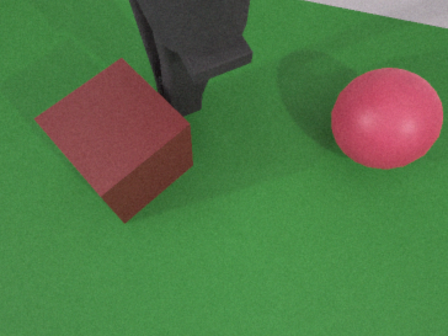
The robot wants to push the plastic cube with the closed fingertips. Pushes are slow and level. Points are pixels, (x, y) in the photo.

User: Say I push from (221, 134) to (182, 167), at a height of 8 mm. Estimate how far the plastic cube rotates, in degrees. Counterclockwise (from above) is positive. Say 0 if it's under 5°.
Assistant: -19
